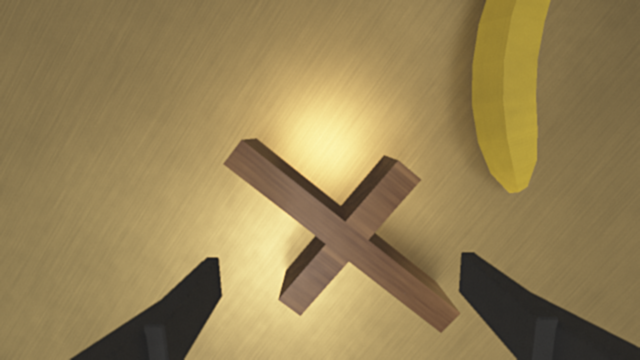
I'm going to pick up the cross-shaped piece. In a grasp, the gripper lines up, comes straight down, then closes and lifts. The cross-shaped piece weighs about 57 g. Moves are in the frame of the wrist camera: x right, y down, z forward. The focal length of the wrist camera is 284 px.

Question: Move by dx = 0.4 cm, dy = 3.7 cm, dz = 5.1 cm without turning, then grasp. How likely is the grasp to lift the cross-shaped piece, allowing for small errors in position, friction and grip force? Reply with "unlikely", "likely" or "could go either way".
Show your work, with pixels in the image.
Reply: Open fingertips: [260, 310] and [422, 307]
Their height above the table: 1.5 cm
Way in: a finger hits the cross-shaped piece at [443, 311].
Answer: unlikely

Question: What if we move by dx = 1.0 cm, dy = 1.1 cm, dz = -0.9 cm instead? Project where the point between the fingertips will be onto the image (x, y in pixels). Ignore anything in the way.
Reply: [370, 313]

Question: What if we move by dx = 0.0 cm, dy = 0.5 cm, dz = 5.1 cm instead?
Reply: [333, 252]
